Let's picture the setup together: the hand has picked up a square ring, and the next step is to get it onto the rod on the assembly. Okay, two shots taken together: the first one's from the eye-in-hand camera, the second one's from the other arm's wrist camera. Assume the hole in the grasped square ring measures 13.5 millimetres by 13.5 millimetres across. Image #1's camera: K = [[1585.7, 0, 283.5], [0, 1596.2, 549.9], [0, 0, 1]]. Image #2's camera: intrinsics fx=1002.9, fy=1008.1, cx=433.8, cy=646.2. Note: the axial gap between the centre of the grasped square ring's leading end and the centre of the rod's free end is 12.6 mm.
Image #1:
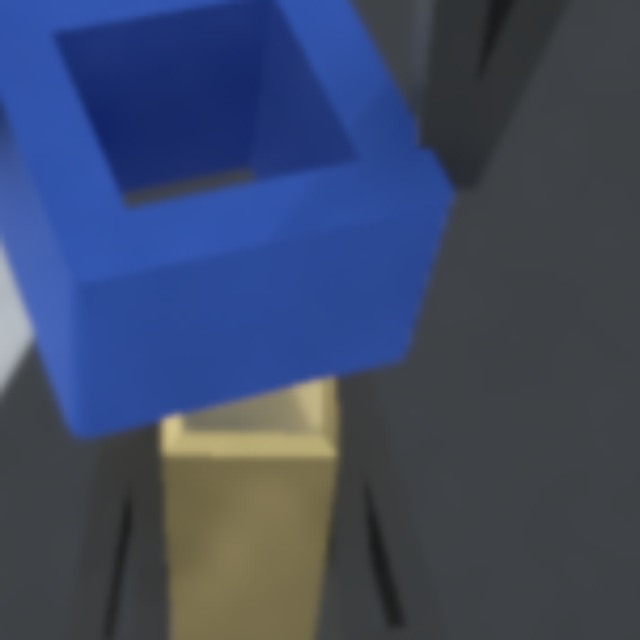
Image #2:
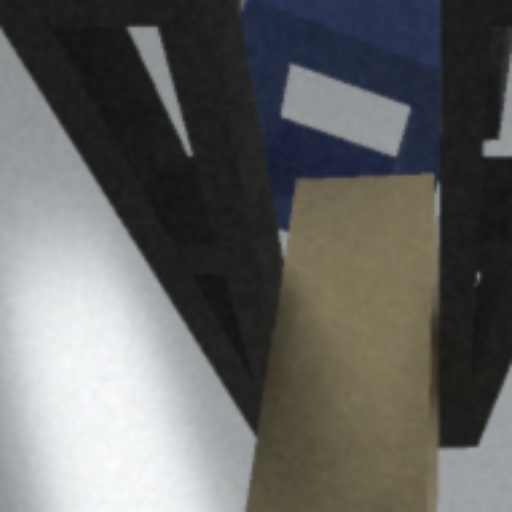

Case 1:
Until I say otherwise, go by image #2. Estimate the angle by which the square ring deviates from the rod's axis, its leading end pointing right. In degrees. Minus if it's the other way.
-4
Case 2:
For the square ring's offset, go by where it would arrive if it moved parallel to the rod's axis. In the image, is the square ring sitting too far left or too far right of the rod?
Left
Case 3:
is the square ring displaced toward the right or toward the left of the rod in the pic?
toward the left
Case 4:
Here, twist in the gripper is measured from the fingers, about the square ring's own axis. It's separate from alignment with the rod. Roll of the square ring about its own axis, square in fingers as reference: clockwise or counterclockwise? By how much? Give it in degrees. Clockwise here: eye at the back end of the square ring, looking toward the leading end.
counterclockwise, 20 degrees
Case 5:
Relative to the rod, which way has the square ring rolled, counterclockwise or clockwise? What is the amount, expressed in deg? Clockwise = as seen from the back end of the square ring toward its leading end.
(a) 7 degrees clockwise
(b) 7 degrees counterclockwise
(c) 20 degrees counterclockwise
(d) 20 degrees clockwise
c
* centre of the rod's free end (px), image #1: (250, 374)
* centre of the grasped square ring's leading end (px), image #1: (187, 265)
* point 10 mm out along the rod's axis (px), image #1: (254, 282)
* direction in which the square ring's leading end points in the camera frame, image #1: [-0.12, 0.50, 0.86]
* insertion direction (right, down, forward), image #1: [-0.04, 0.50, 0.87]
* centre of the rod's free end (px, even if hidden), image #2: (372, 231)
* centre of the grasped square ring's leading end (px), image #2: (334, 150)
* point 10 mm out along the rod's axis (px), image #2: (377, 171)
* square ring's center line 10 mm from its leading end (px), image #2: (347, 99)
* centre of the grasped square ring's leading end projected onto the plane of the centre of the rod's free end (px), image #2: (325, 225)
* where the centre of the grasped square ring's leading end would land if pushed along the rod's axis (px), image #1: (189, 383)
